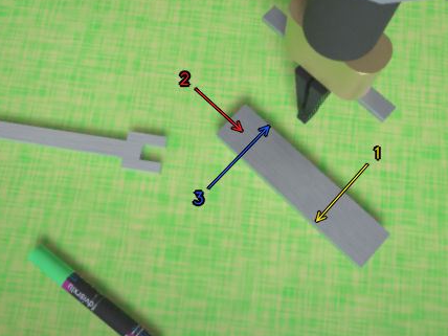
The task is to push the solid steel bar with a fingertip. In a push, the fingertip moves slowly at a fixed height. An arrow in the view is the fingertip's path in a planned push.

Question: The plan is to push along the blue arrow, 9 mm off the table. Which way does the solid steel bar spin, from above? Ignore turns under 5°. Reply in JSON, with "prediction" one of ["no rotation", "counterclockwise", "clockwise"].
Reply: {"prediction": "clockwise"}
